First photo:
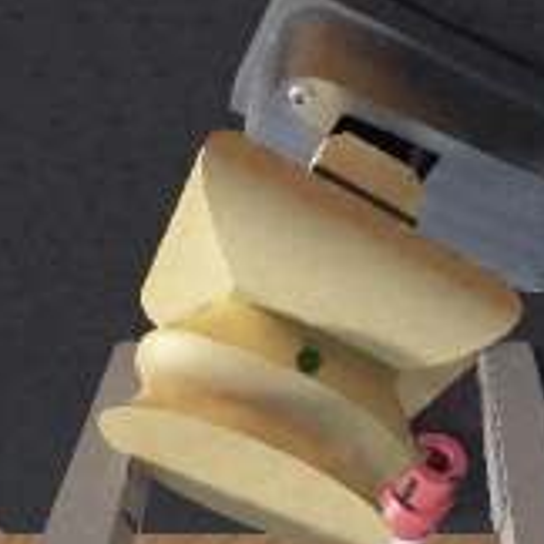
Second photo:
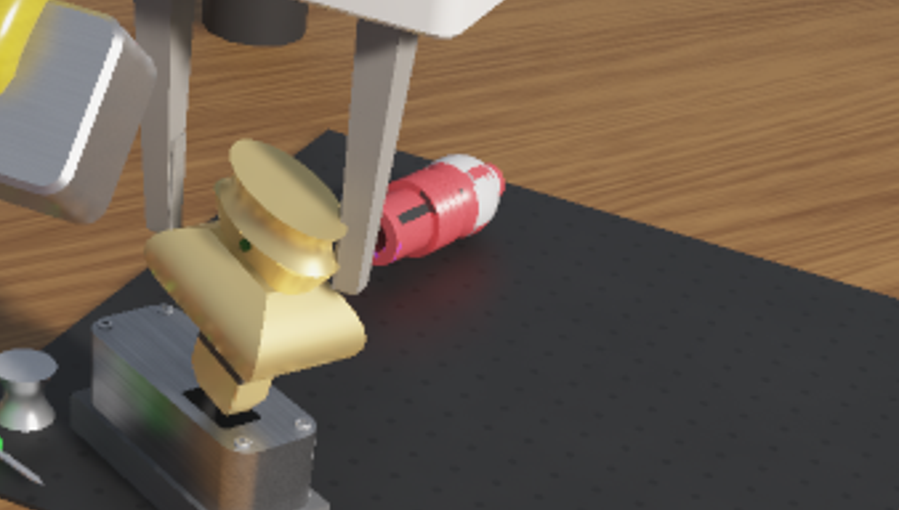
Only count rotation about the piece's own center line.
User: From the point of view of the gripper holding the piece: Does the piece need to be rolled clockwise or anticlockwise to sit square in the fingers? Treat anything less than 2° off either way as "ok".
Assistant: anticlockwise
